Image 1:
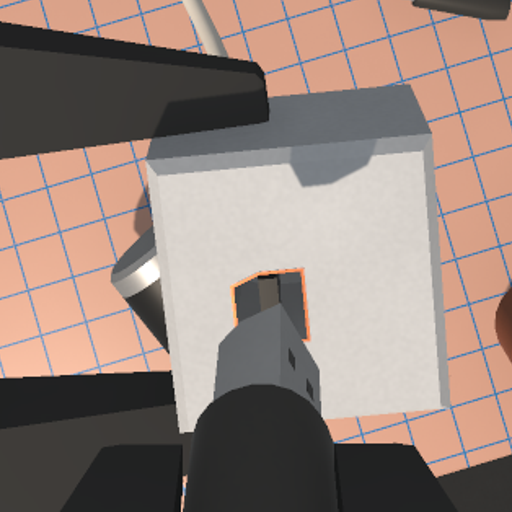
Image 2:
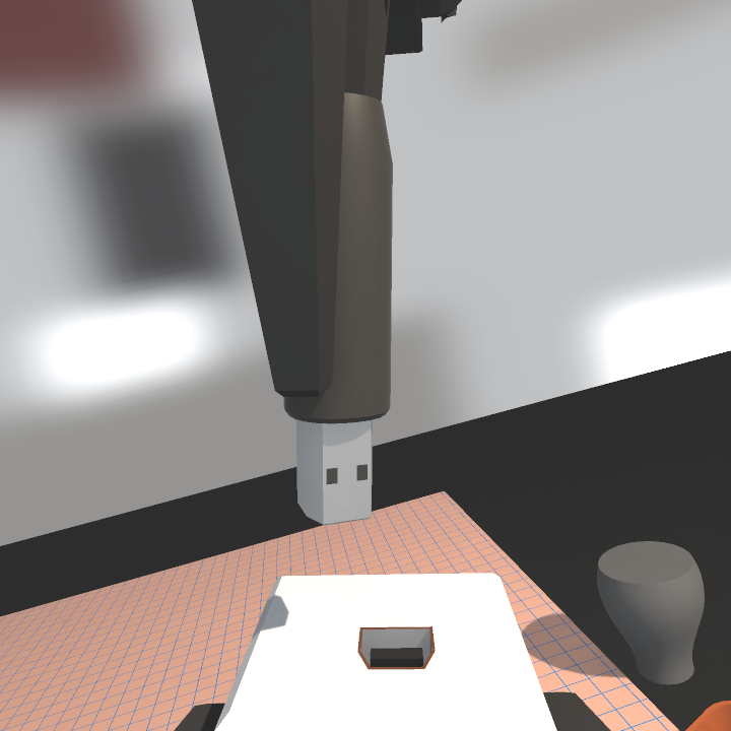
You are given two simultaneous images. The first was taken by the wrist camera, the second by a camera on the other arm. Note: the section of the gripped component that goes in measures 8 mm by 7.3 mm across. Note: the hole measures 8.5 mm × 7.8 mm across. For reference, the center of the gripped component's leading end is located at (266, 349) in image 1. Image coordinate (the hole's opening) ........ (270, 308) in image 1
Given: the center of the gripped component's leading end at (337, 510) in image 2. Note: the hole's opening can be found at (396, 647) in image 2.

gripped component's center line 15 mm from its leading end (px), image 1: (262, 469)
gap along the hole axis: 17.3 mm
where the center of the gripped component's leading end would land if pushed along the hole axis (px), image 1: (265, 256)
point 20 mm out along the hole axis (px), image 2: (392, 487)

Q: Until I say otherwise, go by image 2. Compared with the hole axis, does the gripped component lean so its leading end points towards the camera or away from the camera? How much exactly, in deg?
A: away, 2°

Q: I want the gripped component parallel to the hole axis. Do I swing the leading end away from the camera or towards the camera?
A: towards

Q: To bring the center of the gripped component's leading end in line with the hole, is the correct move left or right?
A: right

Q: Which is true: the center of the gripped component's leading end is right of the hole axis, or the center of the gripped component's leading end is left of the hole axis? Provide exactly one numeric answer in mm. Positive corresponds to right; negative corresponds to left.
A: -6.5
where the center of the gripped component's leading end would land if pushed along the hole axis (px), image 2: (343, 647)

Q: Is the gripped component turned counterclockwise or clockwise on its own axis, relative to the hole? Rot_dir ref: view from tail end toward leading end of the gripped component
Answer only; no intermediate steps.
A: counterclockwise
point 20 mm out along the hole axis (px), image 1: (272, 428)
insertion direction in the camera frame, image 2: [0.03, 0.99, 0.12]
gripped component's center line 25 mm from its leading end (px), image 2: (336, 298)

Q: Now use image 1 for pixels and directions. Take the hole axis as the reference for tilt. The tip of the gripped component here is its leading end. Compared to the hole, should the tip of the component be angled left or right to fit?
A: Left.

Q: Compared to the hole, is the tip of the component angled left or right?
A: Right.
